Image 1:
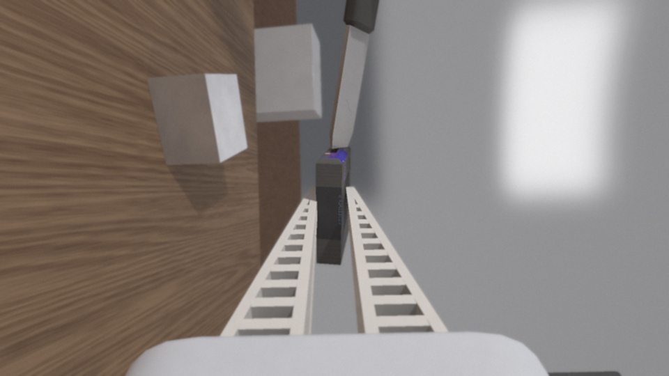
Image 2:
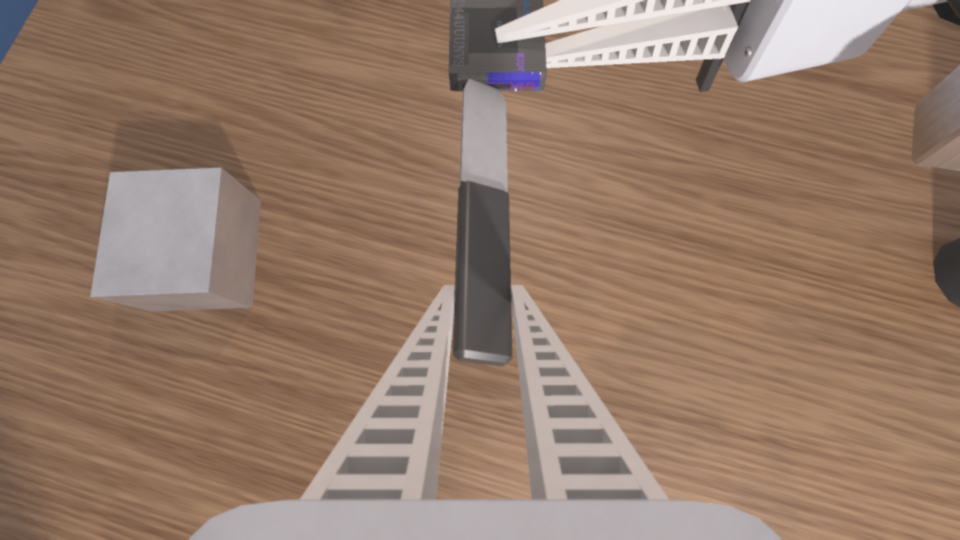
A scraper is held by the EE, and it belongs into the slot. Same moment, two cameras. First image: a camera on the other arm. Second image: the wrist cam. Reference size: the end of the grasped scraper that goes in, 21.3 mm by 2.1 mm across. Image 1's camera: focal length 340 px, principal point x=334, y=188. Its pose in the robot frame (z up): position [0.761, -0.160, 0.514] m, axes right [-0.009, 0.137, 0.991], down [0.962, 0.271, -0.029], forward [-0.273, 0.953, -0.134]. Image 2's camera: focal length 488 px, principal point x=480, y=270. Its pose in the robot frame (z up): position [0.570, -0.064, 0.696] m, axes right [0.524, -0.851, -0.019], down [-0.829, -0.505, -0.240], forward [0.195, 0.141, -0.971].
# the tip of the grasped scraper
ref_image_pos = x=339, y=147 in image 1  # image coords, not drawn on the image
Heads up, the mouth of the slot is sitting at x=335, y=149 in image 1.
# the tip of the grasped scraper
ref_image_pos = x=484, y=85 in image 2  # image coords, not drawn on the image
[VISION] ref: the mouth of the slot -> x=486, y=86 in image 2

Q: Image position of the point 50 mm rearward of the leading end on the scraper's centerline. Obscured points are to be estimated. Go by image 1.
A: x=355, y=50
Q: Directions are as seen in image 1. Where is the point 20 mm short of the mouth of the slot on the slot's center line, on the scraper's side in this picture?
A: x=335, y=111
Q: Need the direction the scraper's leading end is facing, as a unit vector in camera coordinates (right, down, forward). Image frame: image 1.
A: [-0.16, 0.95, 0.29]
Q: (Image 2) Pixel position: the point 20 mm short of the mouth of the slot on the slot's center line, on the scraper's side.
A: x=486, y=122
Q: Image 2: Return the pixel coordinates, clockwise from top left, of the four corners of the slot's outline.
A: x=462, y=84, x=510, y=83, x=510, y=88, x=462, y=89
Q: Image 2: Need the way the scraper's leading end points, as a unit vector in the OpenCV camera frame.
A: [0.01, -0.89, 0.45]
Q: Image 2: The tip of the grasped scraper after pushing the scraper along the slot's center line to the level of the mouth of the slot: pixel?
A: x=484, y=83
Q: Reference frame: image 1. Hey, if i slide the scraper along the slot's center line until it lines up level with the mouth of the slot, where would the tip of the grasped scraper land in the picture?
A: x=339, y=148
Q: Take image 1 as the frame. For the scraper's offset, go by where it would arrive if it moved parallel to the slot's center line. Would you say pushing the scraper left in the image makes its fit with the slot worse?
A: No
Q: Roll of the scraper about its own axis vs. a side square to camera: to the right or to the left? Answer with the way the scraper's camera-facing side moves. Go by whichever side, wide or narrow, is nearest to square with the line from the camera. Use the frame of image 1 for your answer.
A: Left
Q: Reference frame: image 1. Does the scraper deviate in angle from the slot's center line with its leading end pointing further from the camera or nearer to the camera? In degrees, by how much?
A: Further, 1°
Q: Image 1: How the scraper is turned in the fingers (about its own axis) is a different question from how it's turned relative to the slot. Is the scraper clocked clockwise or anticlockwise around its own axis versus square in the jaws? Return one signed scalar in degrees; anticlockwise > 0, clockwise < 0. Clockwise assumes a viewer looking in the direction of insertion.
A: -24
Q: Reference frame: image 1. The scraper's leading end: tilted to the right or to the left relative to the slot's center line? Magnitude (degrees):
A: Left, 9°
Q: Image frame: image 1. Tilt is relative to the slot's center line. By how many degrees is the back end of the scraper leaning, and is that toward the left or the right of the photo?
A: 9°, toward the right.
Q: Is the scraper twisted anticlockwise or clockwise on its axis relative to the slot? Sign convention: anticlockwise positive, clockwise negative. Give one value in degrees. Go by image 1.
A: -24
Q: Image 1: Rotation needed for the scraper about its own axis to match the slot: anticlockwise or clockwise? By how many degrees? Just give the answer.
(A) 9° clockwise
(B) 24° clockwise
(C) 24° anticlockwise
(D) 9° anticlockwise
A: C
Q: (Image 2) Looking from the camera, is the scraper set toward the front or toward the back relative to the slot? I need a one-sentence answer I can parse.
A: It is set toward the front.
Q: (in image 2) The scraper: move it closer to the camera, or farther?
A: Farther
